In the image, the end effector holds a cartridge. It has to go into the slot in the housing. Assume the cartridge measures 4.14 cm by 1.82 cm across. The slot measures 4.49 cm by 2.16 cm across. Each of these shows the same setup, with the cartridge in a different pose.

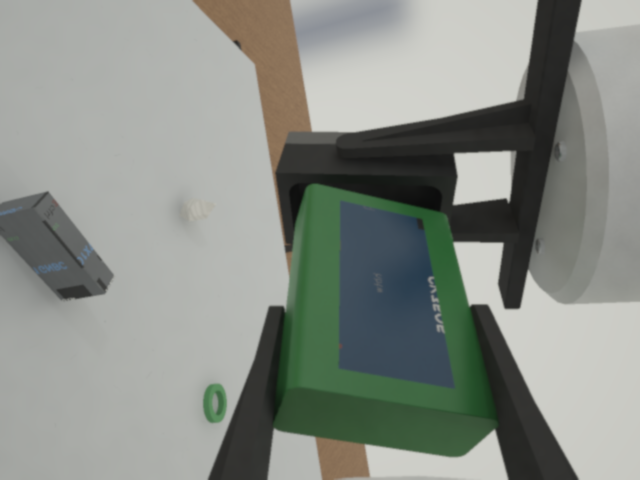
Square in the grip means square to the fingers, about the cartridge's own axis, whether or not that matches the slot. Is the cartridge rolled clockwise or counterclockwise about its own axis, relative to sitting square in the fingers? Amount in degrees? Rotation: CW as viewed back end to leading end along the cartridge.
18° clockwise
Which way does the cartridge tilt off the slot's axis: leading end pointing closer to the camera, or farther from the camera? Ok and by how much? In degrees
0°
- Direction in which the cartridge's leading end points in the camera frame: [0.04, -0.68, 0.73]

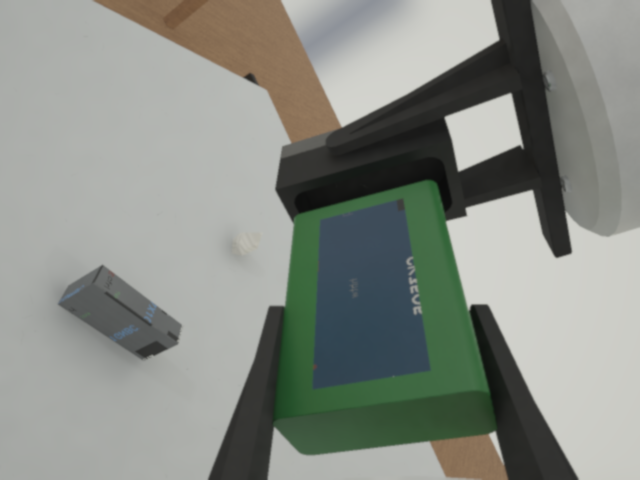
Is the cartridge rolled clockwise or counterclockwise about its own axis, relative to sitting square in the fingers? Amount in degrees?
17° counterclockwise
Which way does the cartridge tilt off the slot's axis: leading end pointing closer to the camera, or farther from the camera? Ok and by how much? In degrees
0°
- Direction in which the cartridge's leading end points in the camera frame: [0.03, -0.69, 0.72]

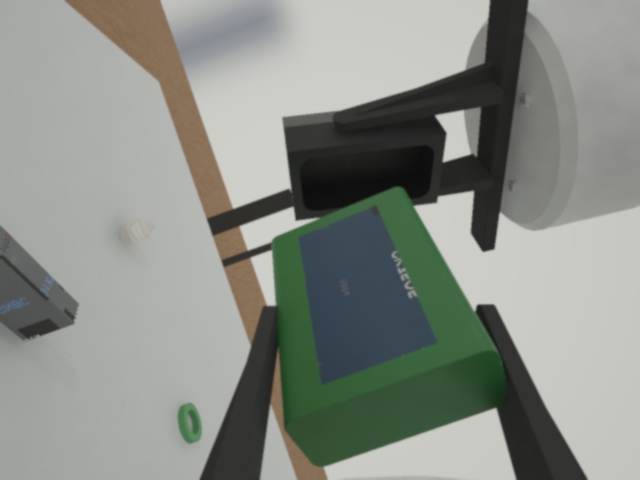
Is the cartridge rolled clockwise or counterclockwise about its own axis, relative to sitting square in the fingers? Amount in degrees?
19° counterclockwise
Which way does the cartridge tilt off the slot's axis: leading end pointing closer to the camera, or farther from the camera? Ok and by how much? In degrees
7° farther
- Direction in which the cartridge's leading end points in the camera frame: [-0.12, -0.56, 0.82]

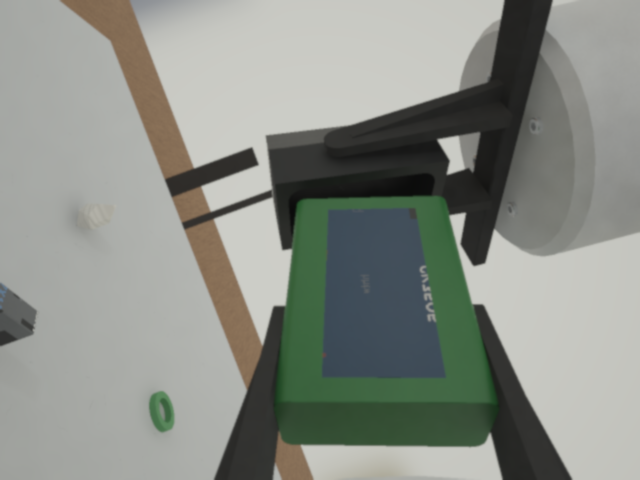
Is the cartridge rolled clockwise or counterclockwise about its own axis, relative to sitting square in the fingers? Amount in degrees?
0°
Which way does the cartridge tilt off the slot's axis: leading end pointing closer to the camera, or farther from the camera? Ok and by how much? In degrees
9° farther
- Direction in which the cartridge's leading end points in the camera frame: [0.04, -0.68, 0.73]
